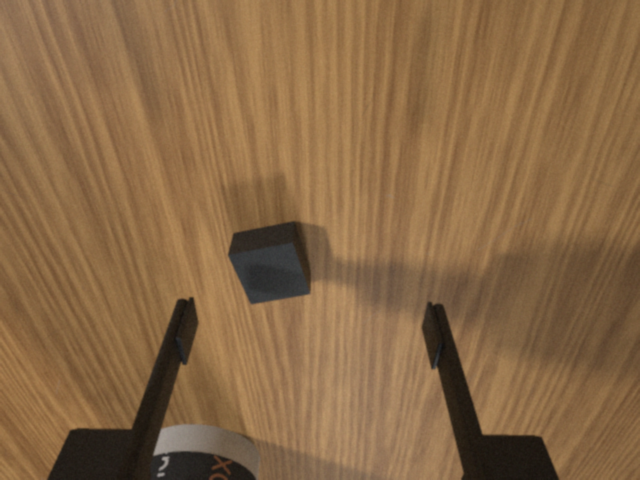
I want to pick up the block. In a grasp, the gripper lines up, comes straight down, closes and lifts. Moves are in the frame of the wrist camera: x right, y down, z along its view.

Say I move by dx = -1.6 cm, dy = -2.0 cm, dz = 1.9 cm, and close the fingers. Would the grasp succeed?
Yes.

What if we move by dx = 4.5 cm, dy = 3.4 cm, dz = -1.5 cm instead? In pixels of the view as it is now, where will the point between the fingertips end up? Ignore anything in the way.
[467, 437]
